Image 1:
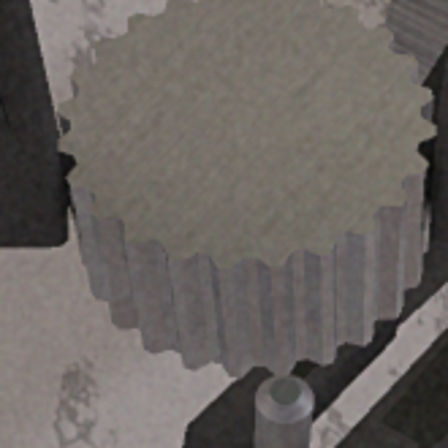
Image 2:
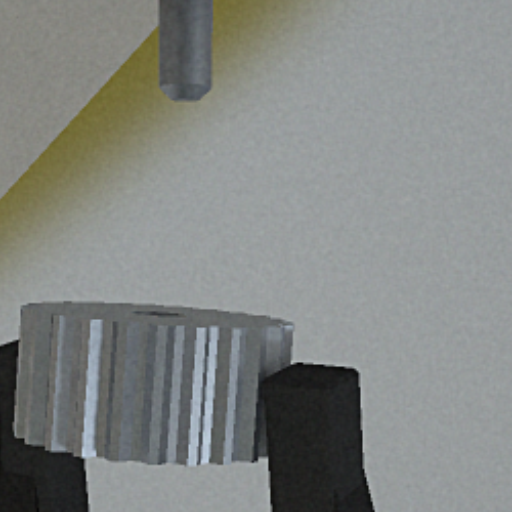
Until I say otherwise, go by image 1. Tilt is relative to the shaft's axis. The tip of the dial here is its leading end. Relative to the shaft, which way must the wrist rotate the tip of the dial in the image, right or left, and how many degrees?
Left, 4 degrees
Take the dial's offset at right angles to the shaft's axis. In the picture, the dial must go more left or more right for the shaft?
More right
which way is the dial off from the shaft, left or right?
left
